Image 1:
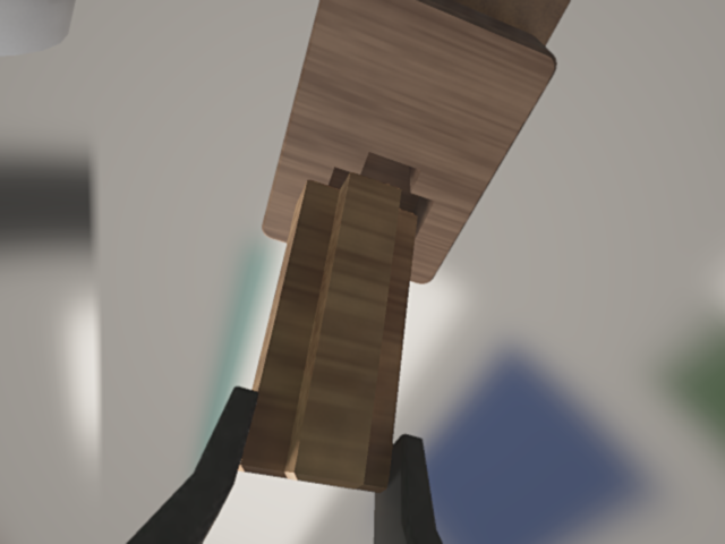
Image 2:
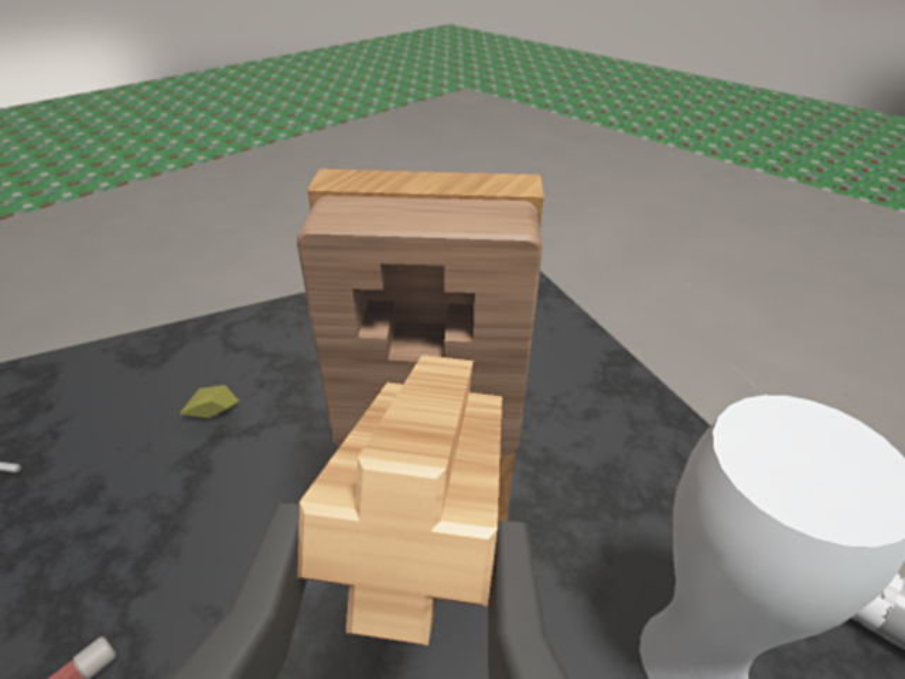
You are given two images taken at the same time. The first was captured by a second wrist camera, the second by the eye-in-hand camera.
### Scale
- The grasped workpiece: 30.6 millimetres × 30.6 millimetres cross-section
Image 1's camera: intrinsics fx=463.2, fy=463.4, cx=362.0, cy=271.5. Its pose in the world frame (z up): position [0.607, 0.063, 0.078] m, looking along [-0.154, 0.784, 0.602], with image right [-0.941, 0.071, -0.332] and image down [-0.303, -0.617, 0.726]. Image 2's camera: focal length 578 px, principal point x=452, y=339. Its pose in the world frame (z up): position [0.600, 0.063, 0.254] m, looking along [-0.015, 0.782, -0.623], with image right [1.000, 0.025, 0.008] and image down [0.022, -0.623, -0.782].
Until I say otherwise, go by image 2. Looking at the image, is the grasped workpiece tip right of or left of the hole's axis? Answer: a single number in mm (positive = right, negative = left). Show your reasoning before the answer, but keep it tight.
Tip at x=442, y=412, hole at x=414, y=316
Gap along the axis ≈ 26.1 mm
Pushed straight in, it lands at x=447, y=350
Its miss has a component of 37.1 px right
Scale that way ≈ 3.35 px/mm
Offset = 37.1 / 3.35 = 11.1 mm
Answer: 11.1
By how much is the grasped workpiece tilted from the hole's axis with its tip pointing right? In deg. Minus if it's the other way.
6
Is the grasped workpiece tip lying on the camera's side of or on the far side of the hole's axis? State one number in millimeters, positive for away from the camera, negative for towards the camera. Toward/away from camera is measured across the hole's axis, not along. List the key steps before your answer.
Image 2: tip at x=442, y=412, hole at x=414, y=316
Image 1: tip at x=356, y=206, hole at x=376, y=206
Let g be the gap along the axis, d the offset away from image 2's camera, and s the offset to the right in image 2
s ≈ 11.1 mm
In image 2 it looks 24.3 mm out along the axis: 0.6 g + 0.8 d - 0.04 s = 24.3
In image 1 it looks 0.4 mm out along the axis: 0.51 g - 0.78 d - 0.36 s = 0.4
Solving: g = 26.0 mm, d = 11.4 mm
Answer: 11.4
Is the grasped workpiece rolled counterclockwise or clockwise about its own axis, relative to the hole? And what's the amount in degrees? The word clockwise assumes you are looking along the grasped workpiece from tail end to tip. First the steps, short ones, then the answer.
Across its tip, its midline runs from x=390, y=405 to x=494, y=418
Matched to the hole, that would run from x=390, y=408 to x=494, y=415
So it's rolled about 3° clockwise
Answer: clockwise, 3°
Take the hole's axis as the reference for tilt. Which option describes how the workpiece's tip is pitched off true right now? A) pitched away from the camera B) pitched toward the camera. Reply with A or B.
A
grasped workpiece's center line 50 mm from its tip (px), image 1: x=324, y=391
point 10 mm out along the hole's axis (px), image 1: x=375, y=222
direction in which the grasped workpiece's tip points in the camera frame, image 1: [0.14, -0.90, 0.42]
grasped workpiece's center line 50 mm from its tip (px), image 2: x=412, y=500
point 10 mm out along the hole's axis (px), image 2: x=411, y=337
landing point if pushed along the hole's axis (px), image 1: x=361, y=164
